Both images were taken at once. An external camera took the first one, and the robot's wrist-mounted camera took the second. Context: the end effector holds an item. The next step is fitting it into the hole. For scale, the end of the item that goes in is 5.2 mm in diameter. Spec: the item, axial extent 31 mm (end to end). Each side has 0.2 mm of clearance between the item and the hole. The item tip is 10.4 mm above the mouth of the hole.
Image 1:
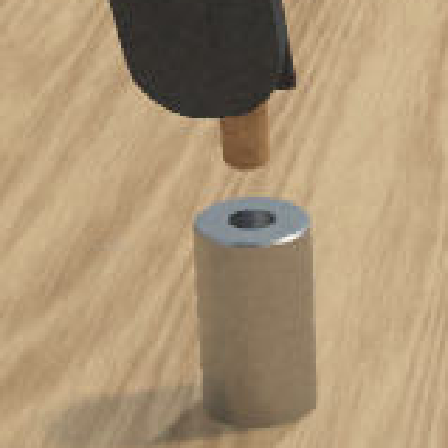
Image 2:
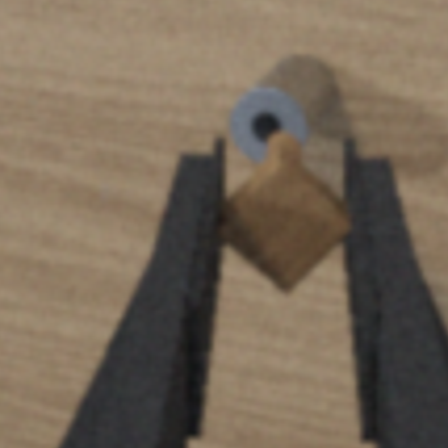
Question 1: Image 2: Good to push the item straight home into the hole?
Not yet. Tilt the item's tail end 15° to the left, pivoting on its tip. Move the item 5.9 mm to the left and 0.6 mm toward the bottom of the picture. Then guide it straight in.
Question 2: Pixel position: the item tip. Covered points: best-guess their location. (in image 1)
(246, 157)
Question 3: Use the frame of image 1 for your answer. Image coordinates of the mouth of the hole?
(252, 219)
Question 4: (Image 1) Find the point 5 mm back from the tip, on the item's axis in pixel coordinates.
(244, 122)
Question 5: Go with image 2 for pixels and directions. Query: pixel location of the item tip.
(284, 148)
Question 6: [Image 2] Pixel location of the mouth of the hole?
(266, 127)
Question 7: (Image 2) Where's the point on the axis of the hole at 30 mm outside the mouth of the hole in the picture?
(204, 193)
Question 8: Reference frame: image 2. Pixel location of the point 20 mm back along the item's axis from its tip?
(283, 196)
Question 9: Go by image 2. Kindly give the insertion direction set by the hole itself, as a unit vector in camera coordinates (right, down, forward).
[0.30, -0.17, 0.94]
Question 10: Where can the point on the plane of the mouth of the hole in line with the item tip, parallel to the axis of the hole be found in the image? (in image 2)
(301, 127)
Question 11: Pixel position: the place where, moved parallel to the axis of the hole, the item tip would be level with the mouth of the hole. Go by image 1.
(250, 241)
